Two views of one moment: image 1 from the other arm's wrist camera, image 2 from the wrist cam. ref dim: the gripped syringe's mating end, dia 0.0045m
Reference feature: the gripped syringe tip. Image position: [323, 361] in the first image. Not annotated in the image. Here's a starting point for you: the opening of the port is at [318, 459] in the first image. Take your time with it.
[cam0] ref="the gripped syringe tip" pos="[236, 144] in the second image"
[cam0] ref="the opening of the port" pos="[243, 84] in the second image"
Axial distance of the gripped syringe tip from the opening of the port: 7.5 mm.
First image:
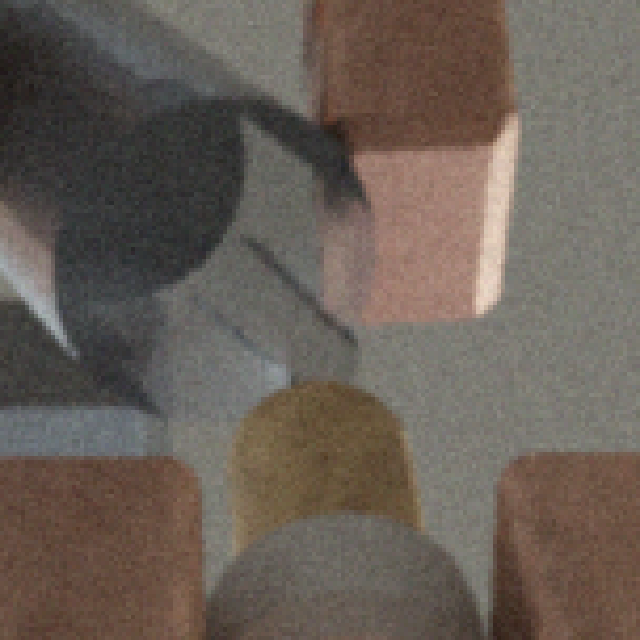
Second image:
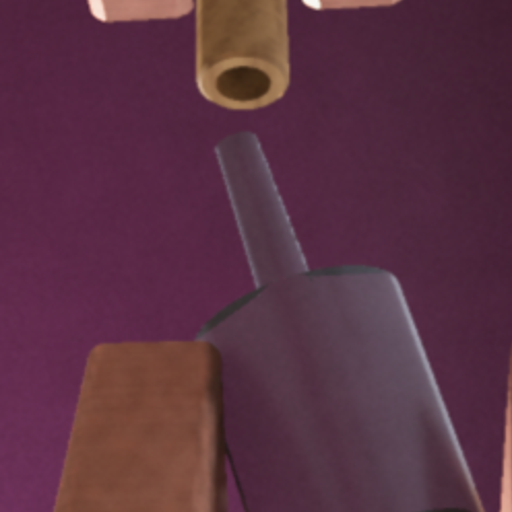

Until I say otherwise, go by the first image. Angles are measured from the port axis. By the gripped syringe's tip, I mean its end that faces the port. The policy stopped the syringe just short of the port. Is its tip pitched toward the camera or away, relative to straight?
Its tip is pitched toward the camera.
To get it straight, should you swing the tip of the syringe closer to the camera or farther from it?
farther
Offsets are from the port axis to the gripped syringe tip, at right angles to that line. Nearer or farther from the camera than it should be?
nearer
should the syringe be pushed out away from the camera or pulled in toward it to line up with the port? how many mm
pushed out away from the camera, 1.4 mm
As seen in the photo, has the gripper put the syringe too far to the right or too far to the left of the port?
It has put it too far to the right.
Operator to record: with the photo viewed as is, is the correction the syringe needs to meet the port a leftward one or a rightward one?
Leftward
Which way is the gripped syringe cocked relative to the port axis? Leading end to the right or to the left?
right
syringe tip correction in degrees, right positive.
-16
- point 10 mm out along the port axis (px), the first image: [307, 369]
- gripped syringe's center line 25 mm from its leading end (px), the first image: [175, 226]
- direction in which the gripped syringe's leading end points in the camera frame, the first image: [0.28, 0.35, -0.89]
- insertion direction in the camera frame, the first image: [0.01, 0.46, -0.89]
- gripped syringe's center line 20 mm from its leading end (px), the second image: [307, 349]
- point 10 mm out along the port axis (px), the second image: [245, 177]
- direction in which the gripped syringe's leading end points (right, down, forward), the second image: [-0.30, -0.90, 0.33]
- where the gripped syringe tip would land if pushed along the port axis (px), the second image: [235, 73]
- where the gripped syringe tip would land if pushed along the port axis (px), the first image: [333, 429]
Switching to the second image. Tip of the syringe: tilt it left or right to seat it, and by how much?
Right by 16°
